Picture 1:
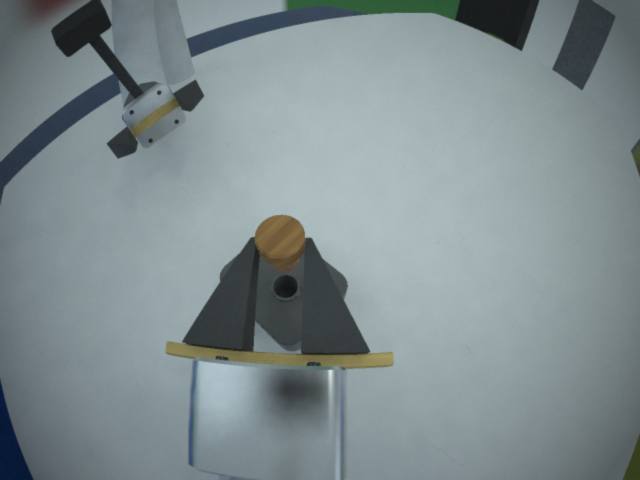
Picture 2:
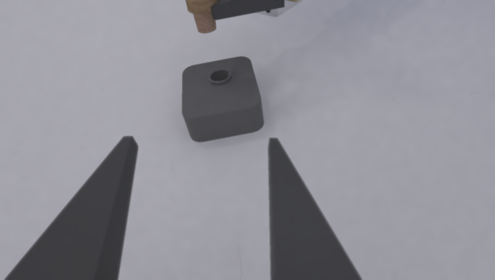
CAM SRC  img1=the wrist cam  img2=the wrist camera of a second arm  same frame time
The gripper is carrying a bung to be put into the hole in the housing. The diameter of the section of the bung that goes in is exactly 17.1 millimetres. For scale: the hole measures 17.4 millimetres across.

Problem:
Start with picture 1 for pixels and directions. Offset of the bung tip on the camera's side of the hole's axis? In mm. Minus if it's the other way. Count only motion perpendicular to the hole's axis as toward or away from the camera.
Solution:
2.3
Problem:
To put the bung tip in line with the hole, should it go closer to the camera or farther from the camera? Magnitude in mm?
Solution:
2.3 mm farther
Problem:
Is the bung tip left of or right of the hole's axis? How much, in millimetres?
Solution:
3.6 mm right
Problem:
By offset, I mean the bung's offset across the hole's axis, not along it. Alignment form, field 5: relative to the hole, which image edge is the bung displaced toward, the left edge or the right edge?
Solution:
Right edge
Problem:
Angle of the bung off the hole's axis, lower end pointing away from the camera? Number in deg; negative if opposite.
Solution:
2
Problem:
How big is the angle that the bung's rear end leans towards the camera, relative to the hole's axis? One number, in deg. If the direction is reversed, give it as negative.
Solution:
2
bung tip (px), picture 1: (285, 259)
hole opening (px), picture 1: (285, 286)
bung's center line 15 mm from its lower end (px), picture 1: (282, 246)
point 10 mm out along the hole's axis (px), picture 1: (284, 280)
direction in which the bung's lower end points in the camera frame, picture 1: [-0.01, 0.49, 0.87]
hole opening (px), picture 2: (219, 75)
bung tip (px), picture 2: (207, 29)
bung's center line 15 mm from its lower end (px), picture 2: (203, 10)
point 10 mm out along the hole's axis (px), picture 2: (217, 66)
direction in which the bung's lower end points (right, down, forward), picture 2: [0.10, 0.72, 0.69]
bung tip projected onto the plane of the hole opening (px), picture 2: (217, 73)
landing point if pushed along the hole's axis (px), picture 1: (291, 288)
